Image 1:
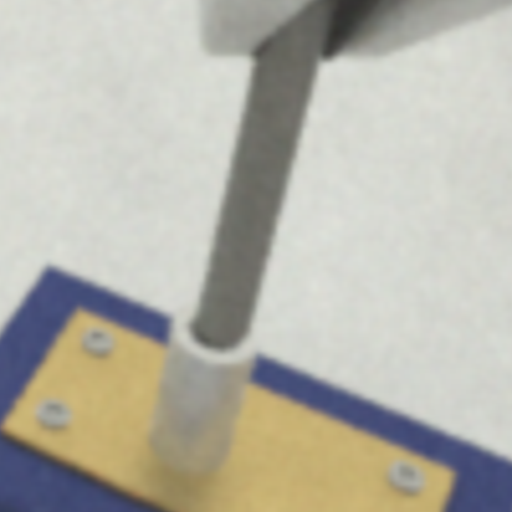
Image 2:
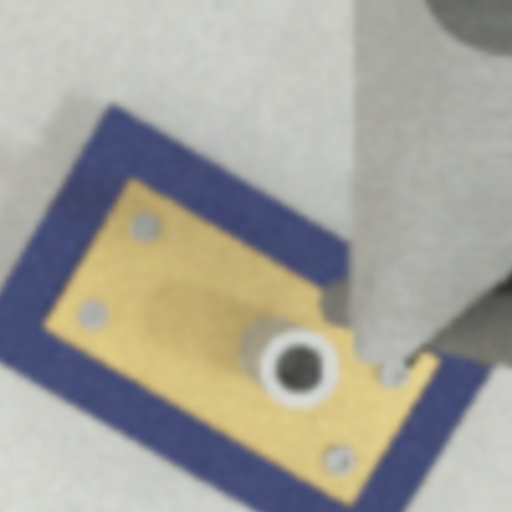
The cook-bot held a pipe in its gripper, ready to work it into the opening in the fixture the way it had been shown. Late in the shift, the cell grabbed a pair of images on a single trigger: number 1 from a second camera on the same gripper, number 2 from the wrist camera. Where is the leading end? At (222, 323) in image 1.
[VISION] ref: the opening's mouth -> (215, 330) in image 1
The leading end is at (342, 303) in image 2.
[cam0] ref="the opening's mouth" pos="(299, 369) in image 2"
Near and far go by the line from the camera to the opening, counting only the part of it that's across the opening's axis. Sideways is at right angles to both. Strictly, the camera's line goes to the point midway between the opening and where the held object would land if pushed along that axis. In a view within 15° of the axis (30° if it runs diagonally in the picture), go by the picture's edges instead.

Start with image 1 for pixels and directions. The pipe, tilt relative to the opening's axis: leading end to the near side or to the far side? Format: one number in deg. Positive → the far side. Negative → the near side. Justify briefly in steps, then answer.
If it were straight, the pipe would be seen about 45° from end-on
It's seen about 43° from end-on
Its rear end leans 45 - 43 = 2° to the near side, so its leading end points to the far side
So: 2
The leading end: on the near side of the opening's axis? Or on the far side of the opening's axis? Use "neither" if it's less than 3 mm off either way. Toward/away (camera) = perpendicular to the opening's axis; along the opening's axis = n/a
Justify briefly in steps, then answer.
Image 1: leading end at (222, 323), opening at (215, 330)
Image 2: leading end at (342, 303), opening at (299, 369)
Let g be the gap along the axis, d the offset away from image 1's camera, and s the offset to the right in image 1
s ≈ 0.6 mm
In image 1 it looks 1.0 mm out along the axis: 0.71 g + 0.71 d = 1.0
In image 2 it looks -10.2 mm across the axis (down is positive): 0.97 d + 0.23 s = -10.2
Solving: g = 12.1 mm, d = -10.7 mm
So: Near side
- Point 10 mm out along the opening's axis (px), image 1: (229, 275)
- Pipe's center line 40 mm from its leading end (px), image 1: (286, 61)
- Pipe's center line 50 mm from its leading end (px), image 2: (464, 323)
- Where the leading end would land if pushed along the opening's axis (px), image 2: (323, 296)
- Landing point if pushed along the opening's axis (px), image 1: (205, 392)
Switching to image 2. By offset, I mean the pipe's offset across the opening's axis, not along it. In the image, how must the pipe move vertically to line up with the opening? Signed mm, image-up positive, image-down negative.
-10.2 mm
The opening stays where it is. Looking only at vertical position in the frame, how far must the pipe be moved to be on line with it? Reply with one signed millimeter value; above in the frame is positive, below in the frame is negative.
-10.2 mm
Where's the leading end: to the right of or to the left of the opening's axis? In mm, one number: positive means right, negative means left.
3.2
